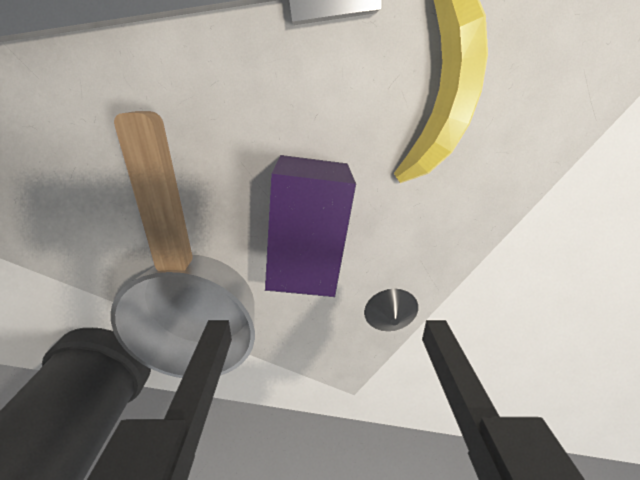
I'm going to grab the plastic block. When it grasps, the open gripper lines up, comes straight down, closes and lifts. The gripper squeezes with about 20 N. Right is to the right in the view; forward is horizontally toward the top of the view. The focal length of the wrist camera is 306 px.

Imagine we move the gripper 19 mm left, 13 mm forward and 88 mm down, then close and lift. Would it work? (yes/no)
yes

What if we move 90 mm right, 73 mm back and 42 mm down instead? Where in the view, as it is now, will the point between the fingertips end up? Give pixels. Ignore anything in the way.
(452, 361)

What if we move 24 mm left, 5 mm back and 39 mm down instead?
(283, 287)

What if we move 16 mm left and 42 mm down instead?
(297, 277)

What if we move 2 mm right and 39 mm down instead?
(328, 279)
